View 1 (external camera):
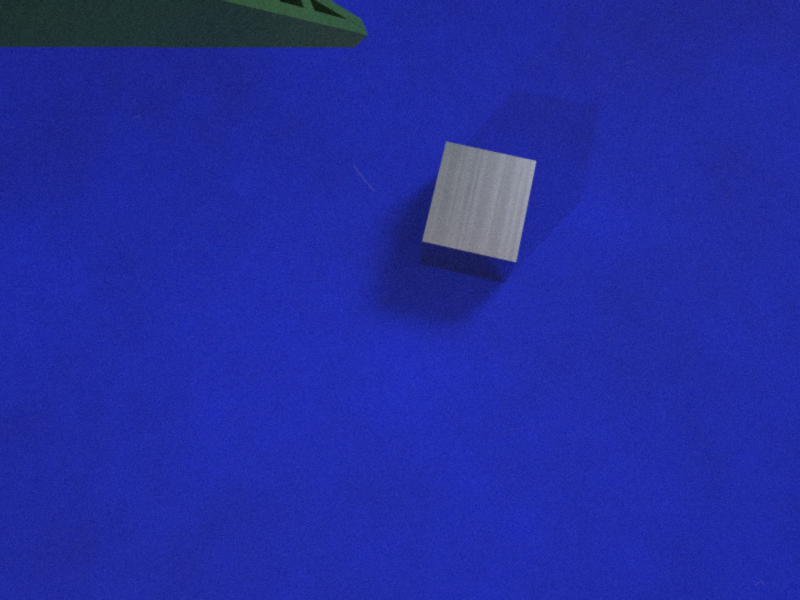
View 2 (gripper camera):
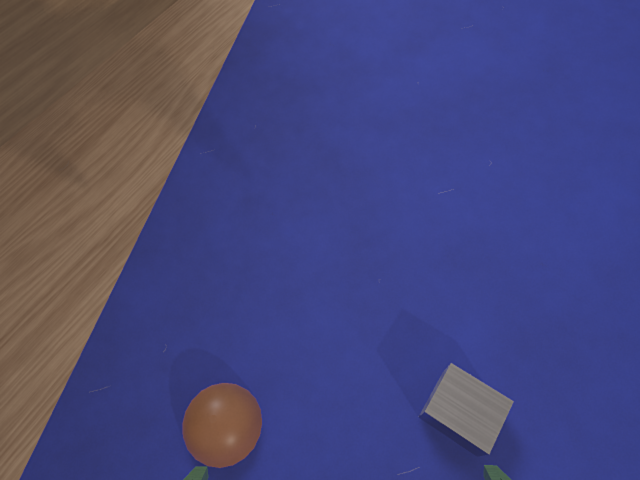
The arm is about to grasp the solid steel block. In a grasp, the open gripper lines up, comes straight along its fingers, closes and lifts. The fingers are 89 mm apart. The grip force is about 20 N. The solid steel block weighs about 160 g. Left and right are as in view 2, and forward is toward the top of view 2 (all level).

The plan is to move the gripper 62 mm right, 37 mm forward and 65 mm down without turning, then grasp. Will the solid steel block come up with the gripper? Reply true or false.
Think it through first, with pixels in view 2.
Open fingertips: (378, 389) and (564, 386)
Their height above the table: 30 mm
Way in: clear.
Between the pads: nothing. They close 9 mm short of it.
Answer: false
